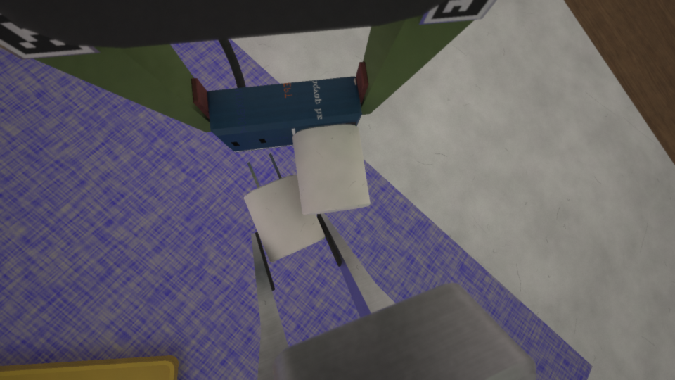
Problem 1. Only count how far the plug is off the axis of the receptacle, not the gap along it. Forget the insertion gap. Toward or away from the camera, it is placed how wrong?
Too far away from the camera
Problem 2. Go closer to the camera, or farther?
Closer.
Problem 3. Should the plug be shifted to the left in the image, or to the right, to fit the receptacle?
It should be shifted to the left.
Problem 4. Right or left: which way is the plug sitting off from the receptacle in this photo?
right
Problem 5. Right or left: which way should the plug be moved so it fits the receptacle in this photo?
left
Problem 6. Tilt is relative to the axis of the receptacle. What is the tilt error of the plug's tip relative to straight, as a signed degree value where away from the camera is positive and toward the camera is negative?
+4°
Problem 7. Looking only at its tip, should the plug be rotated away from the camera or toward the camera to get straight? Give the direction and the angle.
Toward the camera, 4°
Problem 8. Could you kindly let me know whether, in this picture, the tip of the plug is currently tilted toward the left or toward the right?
The tip is tilted toward the left.
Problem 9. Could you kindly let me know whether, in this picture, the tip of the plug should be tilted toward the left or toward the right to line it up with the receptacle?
The tip should be tilted toward the right.
